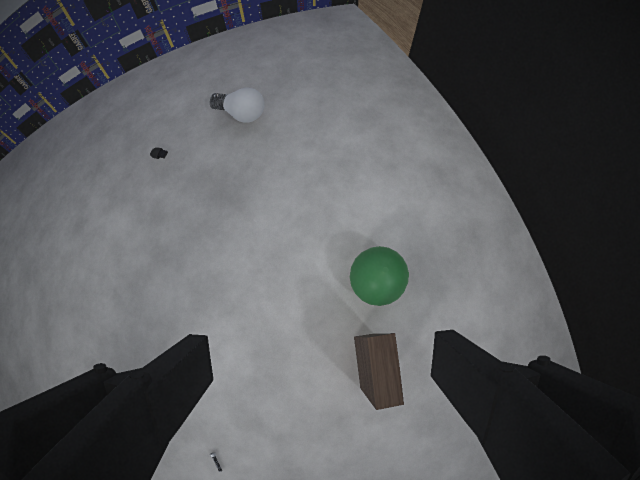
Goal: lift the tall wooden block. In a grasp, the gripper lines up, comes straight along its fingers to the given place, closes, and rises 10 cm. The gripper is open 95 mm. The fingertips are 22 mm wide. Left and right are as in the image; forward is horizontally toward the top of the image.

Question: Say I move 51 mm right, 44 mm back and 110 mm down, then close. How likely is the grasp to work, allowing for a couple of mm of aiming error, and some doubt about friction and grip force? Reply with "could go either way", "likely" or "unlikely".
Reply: could go either way
